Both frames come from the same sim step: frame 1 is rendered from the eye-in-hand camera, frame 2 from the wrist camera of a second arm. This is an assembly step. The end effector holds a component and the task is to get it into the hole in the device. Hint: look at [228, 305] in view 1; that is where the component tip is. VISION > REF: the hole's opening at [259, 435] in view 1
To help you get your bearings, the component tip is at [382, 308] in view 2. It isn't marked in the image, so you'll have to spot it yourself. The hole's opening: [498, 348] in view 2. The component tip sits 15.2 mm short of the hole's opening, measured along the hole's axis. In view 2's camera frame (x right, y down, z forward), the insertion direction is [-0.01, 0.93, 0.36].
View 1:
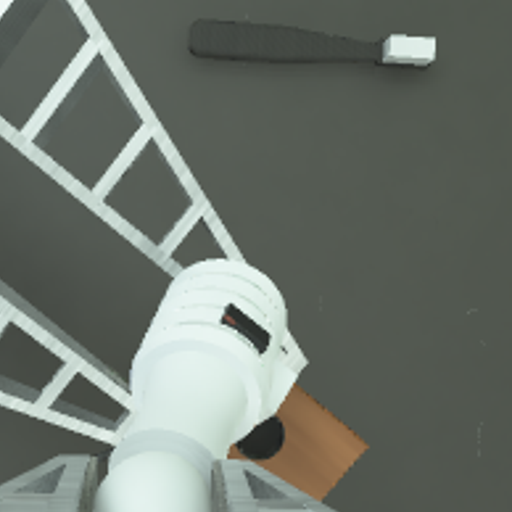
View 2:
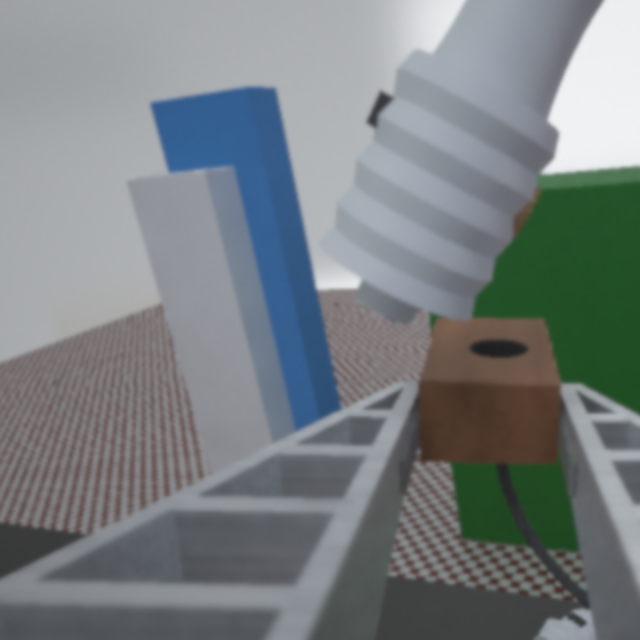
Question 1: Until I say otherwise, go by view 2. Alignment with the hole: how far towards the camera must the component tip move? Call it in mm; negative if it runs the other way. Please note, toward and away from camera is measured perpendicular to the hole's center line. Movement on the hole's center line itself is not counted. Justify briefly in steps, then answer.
View 2: leading end at [382, 308], hole at [498, 348]
View 1: leading end at [228, 305], hole at [259, 435]
Let g be the gap along the axis, d the offset away from view 2's camera, and s the offset to the right in view 2
s ≈ -20.4 mm
In view 2 it looks 5.8 mm out along the axis: 0.95 g + 0.32 d + 0.03 s = 5.8
In view 1 it looks -27.5 mm out along the axis: 0.24 g + 0.87 d + 0.44 s = -27.5
Solving: g = 15.3 mm, d = -25.5 mm
So: -25.5
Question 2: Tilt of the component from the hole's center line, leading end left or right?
left
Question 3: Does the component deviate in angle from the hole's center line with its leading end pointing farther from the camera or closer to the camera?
closer
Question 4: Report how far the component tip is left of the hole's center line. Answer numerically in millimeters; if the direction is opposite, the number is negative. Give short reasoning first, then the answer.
Leading end at [382, 308], hole at [498, 348]
Gap along the axis ≈ 15.2 mm
Pushed straight in, it lands at [386, 398]
Its miss has a component of 111.2 px left
Scale that way ≈ 5.45 px/mm
Offset = 111.2 / 5.45 = 20.4 mm
So: 20.4
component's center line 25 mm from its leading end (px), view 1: [205, 366]
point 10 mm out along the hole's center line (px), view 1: [264, 445]
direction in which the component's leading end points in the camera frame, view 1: [0.24, -0.59, 0.77]
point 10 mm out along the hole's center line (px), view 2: [499, 299]
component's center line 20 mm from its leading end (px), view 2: [440, 191]
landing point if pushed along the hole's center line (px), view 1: [223, 300]
